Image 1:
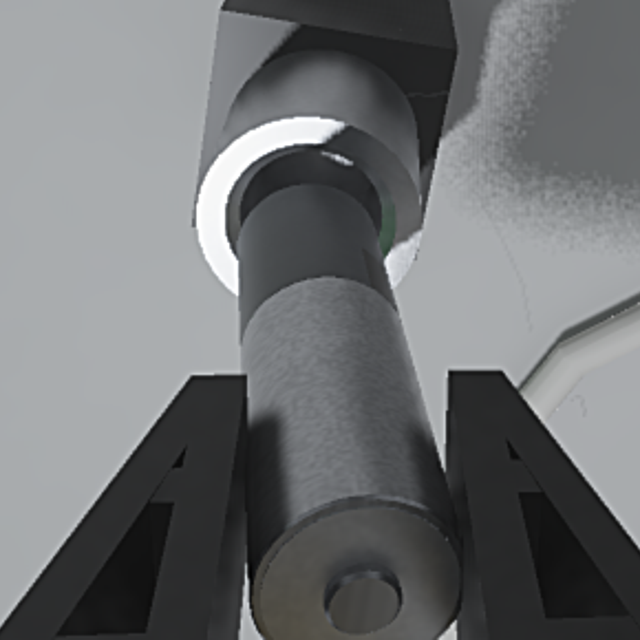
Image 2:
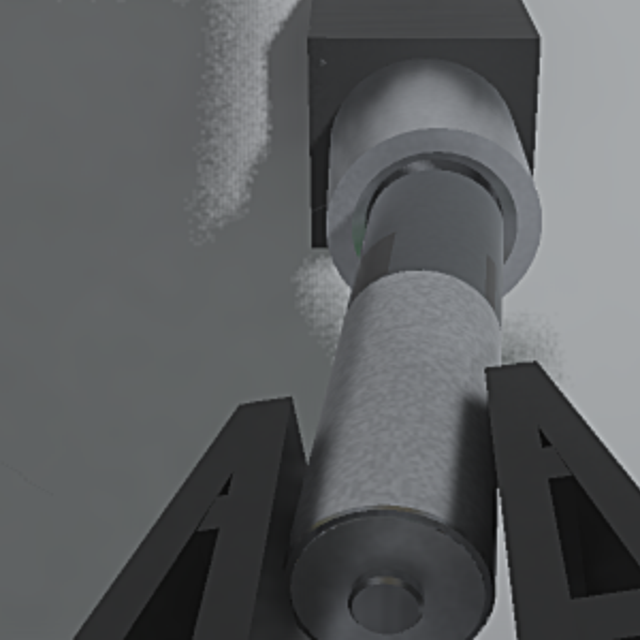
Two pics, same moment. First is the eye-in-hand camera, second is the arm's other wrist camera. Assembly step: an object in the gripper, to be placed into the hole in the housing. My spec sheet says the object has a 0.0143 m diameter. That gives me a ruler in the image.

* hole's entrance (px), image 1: (310, 222)
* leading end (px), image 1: (307, 246)
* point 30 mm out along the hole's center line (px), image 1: (287, 384)
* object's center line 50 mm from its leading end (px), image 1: (361, 592)
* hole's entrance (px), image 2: (435, 228)
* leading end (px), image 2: (436, 229)
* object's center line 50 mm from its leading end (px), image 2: (387, 594)
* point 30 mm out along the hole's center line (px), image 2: (458, 389)
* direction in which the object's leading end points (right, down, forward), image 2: [0.02, -0.40, 0.92]
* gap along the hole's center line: 2.9 mm
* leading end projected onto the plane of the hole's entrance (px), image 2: (434, 216)
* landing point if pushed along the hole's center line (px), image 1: (309, 234)
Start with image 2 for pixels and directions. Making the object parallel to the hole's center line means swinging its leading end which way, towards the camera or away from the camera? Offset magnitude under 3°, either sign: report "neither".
neither
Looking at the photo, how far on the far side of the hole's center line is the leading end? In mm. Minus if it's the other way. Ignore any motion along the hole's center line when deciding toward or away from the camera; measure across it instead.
-1.4
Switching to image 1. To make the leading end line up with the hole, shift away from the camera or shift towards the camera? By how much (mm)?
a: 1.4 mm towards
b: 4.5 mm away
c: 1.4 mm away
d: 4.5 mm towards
a
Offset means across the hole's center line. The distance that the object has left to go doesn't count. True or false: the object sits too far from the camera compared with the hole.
True
